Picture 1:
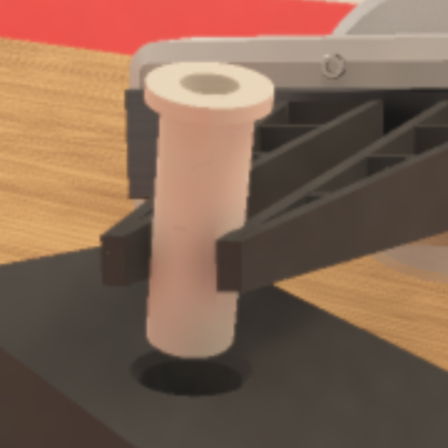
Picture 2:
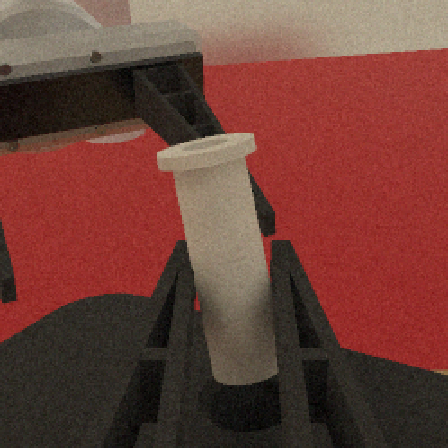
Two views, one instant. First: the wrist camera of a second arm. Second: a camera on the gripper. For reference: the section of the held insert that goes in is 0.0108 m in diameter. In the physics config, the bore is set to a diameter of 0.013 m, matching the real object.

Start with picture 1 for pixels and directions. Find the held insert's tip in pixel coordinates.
[189, 334]

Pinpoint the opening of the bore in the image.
[191, 370]

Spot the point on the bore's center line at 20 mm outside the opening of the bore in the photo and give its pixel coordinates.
[195, 218]

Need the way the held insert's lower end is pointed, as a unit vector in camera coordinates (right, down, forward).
[-0.06, 0.87, 0.49]

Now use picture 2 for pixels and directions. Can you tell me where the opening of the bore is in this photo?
[249, 396]

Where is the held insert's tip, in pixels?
[249, 366]

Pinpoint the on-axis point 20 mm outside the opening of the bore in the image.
[236, 266]

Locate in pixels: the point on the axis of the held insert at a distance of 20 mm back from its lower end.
[222, 231]

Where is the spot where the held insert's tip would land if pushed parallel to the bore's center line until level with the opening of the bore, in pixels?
[252, 396]

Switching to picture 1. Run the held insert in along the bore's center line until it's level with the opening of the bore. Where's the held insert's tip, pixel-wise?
[188, 369]

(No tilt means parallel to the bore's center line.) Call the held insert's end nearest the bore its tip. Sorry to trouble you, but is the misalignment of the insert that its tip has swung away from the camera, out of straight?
Yes

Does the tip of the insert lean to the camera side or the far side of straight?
It leans to the far side, by 8°.

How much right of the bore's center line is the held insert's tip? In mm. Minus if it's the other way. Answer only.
-0.4

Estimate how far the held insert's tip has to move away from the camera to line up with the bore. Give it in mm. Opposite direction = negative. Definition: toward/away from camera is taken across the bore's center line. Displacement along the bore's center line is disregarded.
-0.2

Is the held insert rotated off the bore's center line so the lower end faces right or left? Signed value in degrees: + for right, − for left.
-3
